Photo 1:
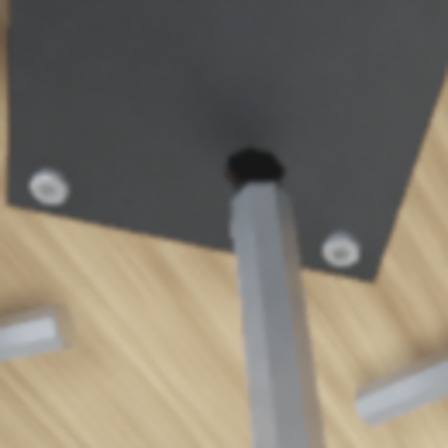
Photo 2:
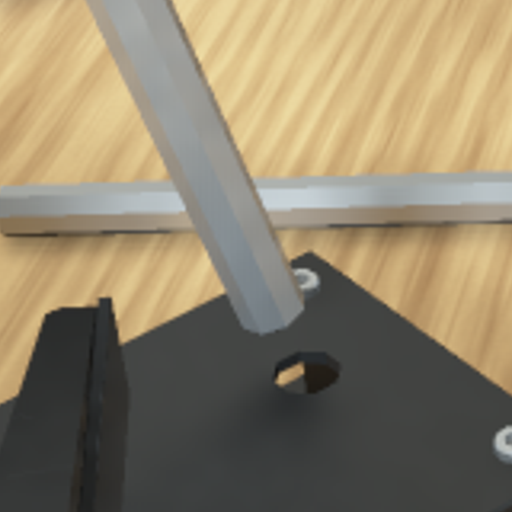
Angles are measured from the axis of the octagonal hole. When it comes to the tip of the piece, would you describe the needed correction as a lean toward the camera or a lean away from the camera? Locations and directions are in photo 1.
Toward
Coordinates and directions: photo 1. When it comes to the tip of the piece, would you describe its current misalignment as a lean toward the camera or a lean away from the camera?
Away
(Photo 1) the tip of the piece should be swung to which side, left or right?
right
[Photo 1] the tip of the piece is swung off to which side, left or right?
left
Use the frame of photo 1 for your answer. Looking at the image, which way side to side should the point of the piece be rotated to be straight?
Right
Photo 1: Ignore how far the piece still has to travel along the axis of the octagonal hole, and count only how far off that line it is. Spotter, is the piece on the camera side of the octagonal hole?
Yes
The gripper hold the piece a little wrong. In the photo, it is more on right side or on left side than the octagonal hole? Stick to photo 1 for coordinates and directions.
Right side
